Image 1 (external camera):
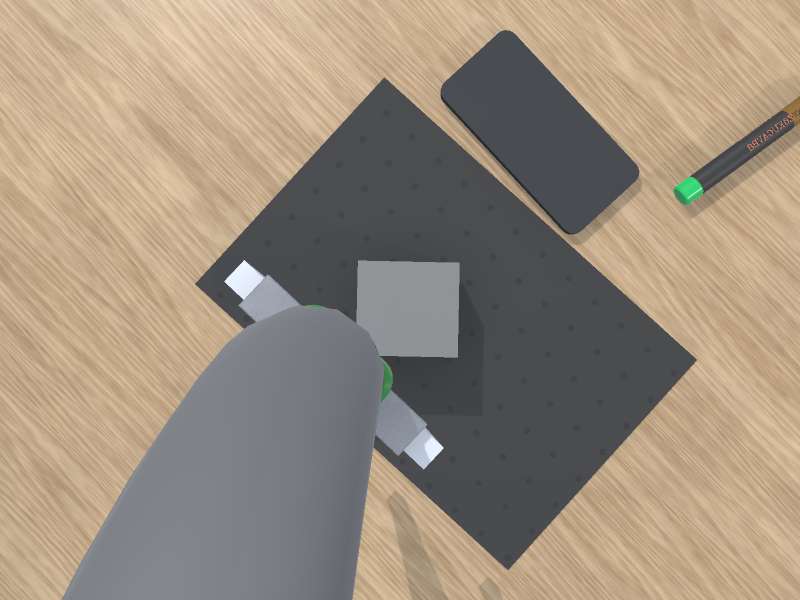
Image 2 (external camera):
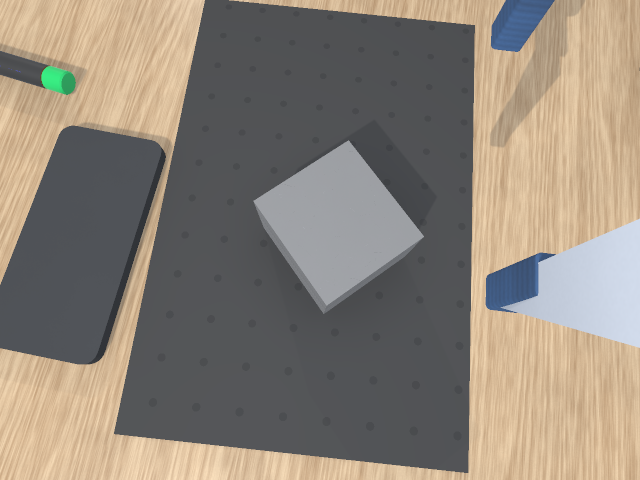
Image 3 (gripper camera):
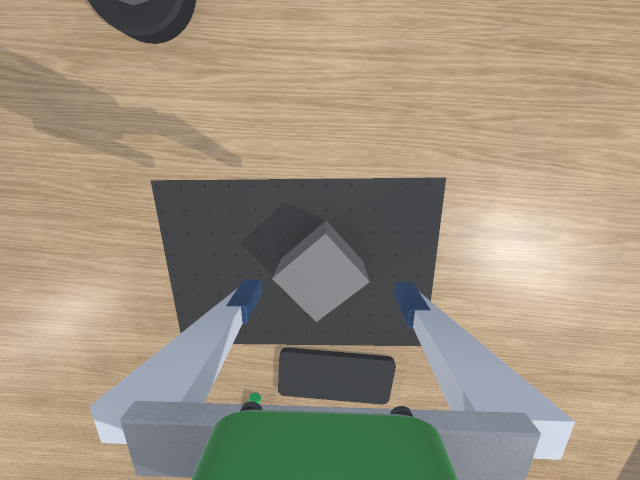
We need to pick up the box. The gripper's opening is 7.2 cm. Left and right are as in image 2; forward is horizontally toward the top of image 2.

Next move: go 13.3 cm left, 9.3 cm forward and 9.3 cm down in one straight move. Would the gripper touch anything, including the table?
No
